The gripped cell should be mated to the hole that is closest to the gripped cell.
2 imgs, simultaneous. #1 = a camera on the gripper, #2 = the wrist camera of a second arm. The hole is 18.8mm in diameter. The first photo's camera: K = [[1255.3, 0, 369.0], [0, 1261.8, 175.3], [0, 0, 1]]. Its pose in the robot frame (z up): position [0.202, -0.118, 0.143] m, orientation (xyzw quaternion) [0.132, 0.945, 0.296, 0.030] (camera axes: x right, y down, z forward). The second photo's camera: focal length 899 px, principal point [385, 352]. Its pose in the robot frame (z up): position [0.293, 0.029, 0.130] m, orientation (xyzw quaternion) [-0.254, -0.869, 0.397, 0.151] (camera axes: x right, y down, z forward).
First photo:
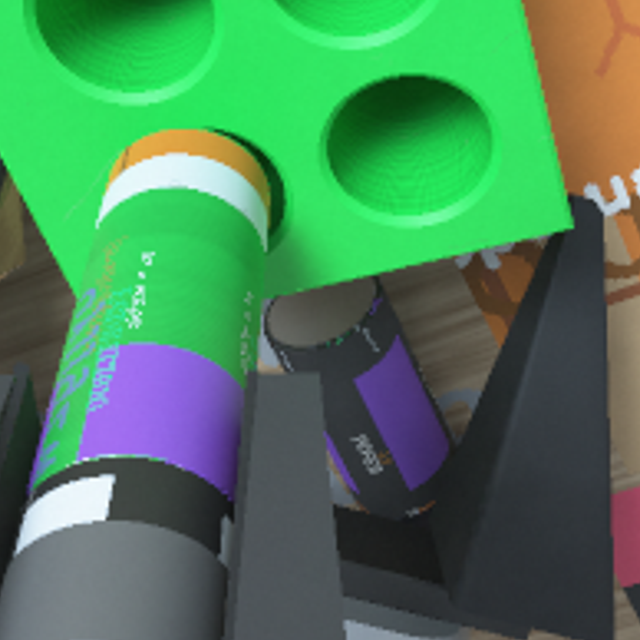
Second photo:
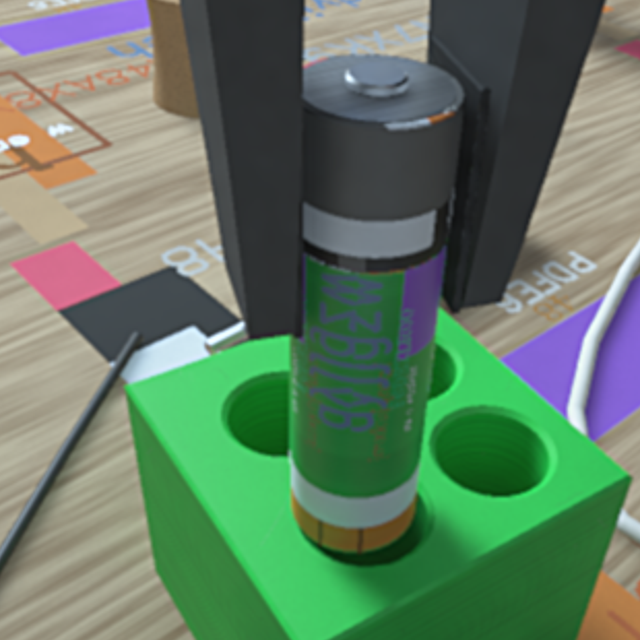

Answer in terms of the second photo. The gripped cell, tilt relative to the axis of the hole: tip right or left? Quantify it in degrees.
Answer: 0°

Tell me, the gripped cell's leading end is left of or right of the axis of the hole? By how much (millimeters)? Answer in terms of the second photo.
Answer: 1.9 mm left

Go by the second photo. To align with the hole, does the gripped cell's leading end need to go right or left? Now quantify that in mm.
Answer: 1.9 mm right

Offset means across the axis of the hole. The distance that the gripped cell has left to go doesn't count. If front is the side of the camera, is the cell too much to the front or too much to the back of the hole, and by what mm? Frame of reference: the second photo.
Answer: Too much to the back, 0.9 mm.
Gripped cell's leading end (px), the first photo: [189, 193]
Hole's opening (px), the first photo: [204, 203]
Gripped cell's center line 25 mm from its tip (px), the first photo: [164, 342]
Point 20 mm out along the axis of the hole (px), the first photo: [186, 319]
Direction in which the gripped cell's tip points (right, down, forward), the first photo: [-0.02, -0.57, 0.82]
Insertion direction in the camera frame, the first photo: [-0.02, -0.57, 0.82]
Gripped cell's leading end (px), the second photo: [352, 504]
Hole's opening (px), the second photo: [365, 510]
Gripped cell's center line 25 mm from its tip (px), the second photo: [360, 378]
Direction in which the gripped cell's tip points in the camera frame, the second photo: [-0.06, 0.77, 0.64]
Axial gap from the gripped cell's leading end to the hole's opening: 0.1 mm
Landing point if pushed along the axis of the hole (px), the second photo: [352, 504]
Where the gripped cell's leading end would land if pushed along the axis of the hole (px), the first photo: [189, 192]

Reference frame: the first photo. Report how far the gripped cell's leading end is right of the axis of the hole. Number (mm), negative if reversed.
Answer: -1.8
